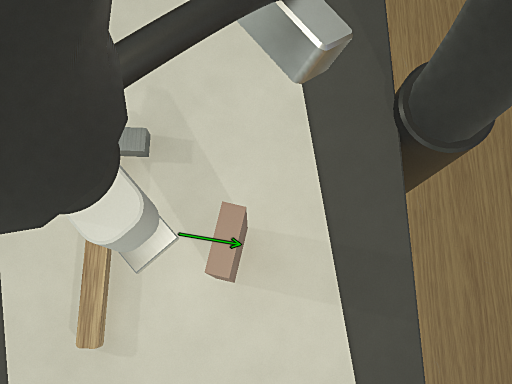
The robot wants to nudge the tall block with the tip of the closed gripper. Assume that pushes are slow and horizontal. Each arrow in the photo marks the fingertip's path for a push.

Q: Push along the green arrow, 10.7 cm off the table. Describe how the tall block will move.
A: It starts to tip over.
